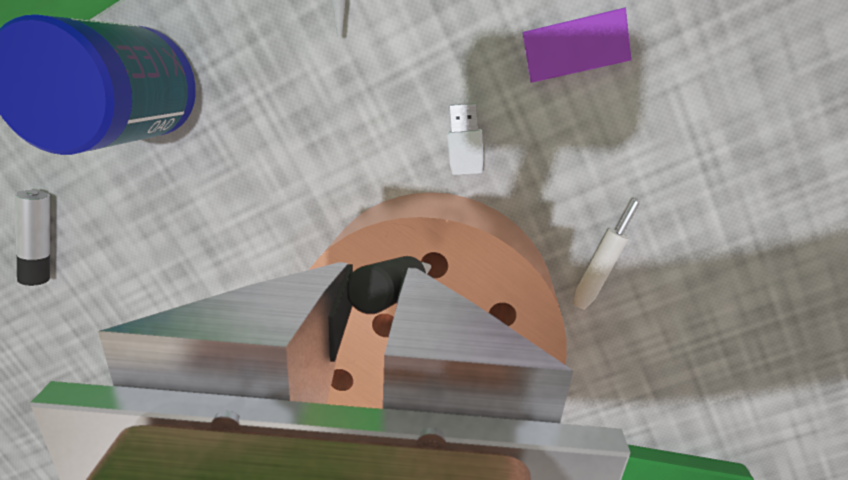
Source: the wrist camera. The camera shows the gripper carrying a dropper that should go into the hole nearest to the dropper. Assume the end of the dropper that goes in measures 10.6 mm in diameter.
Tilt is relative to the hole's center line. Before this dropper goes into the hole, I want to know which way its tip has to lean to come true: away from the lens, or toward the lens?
Toward the lens
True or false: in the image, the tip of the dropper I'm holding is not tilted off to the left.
True
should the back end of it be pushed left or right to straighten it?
right
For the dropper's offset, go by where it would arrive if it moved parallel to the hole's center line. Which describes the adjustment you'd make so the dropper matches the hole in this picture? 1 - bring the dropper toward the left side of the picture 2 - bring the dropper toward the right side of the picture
2
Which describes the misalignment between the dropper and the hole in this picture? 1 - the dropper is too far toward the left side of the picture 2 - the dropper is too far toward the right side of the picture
1
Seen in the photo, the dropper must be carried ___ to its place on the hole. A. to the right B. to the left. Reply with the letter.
A
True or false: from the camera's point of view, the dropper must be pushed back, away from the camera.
True
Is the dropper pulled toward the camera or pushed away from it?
pulled
